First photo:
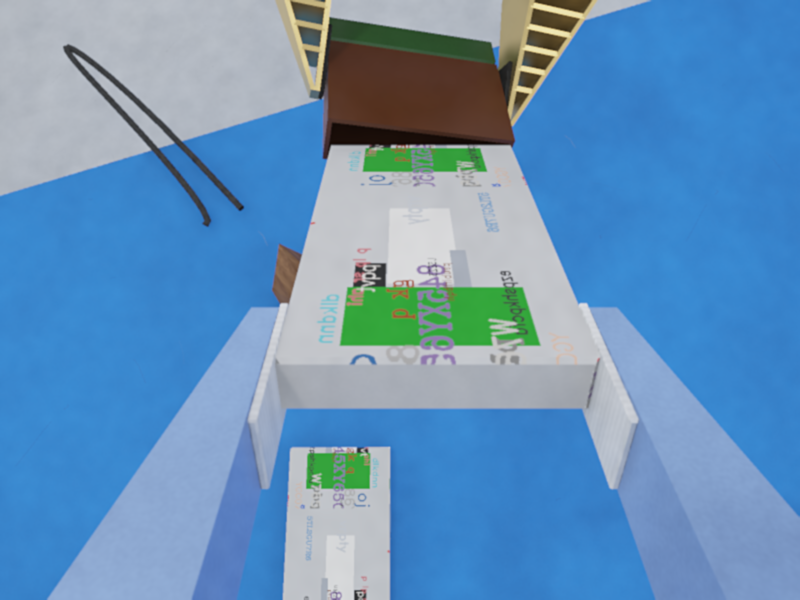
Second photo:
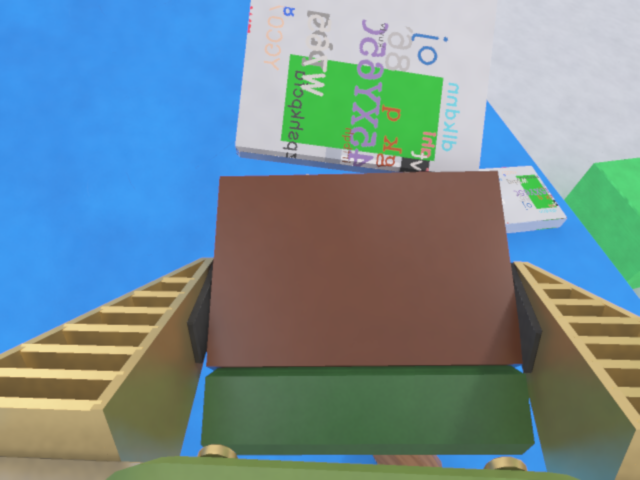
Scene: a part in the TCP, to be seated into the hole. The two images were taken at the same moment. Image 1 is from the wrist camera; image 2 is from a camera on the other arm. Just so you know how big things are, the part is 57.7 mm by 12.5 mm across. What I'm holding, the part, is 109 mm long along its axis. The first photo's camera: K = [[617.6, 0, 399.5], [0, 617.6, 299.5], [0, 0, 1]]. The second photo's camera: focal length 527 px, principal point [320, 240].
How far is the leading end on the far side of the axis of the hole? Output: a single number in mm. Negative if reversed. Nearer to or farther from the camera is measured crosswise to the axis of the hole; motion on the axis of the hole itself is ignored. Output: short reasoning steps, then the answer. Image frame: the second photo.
The second photo: leading end at [354, 169], hole at [356, 190]
The first photo: leading end at [420, 163], hole at [418, 150]
Let g be the gap along the axis, d the offset away from the second photo's camera, and s the offset to the right in the second photo
s ≈ -0.3 mm
In the second photo it looks 5.1 mm out along the axis: 0.9 g - 0.43 d = 5.1
In the first photo it looks 4.2 mm out along the axis: 0.67 g + 0.7 d - 0.25 s = 4.2
Solving: g = 5.8 mm, d = 0.3 mm
Answer: 0.3

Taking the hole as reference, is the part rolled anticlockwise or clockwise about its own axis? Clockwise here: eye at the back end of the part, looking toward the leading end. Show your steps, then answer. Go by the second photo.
Across its leading end, its midline runs from [237, 154] to [465, 183]
Matched to the hole, that would run from [240, 157] to [472, 181]
So it's rolled about 11° anticlockwise
Answer: anticlockwise

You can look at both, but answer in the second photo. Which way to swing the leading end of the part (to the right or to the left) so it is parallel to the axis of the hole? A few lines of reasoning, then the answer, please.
Leading end at [354, 169]
30 mm back along its center line: [368, 46]
If it were straight, that would be at [351, 67]
The difference has a component of 16.4 px to the right
At about 3.96 px/mm, that's 16.4 / 3.96 = 4.1 mm
Its back end leans asin(4.1 / 30) = 8° that way, so its leading end points to the left
Answer: right

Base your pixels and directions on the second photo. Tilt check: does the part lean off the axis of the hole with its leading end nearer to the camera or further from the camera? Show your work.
Leading end at [354, 169]
30 mm back along its center line: [368, 46]
If it were straight, that would be at [351, 67]
The difference has a component of 27.0 px nearer to the camera
At about 2.64 px/mm, that's 27.0 / 2.64 = 10.2 mm
Its back end leans asin(10.2 / 30) = 20° that way, so its leading end points further from the camera
Answer: further
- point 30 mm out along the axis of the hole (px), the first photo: [425, 216]
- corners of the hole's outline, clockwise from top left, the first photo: [331, 122], [509, 143], [496, 174], [327, 156]
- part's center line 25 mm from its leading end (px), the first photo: [422, 194]
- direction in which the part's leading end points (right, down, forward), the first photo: [0.00, -0.56, 0.83]
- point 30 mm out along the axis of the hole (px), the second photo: [353, 85]
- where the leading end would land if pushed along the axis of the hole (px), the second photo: [355, 190]
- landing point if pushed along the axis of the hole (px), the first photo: [419, 150]
